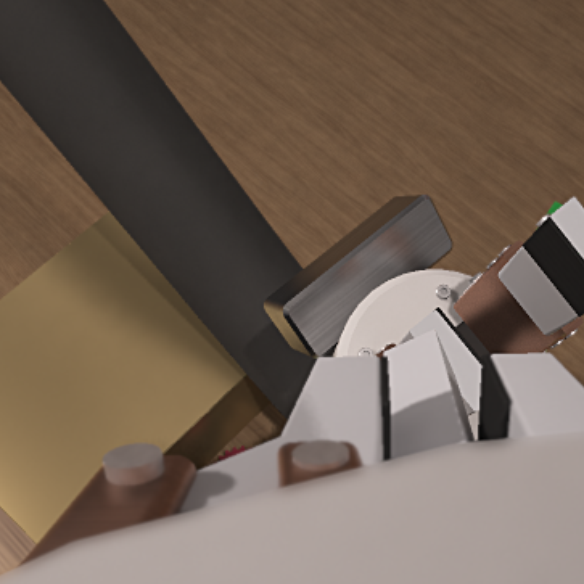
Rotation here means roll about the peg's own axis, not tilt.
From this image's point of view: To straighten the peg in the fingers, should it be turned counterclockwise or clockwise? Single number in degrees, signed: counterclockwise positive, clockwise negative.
-24
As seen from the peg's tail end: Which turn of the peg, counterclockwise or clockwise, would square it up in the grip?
Clockwise
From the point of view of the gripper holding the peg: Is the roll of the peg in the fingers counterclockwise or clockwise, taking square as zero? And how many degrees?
24 degrees counterclockwise
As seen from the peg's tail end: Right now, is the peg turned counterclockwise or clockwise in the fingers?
Counterclockwise
